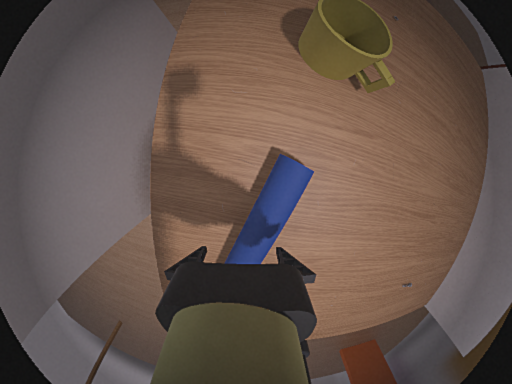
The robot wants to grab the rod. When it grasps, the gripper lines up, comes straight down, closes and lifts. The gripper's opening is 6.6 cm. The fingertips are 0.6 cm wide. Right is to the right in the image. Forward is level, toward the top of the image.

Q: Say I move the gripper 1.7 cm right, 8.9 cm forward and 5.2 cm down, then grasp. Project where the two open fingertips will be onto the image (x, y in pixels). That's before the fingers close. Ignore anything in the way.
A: (226, 150) and (287, 151)

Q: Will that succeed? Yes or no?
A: No
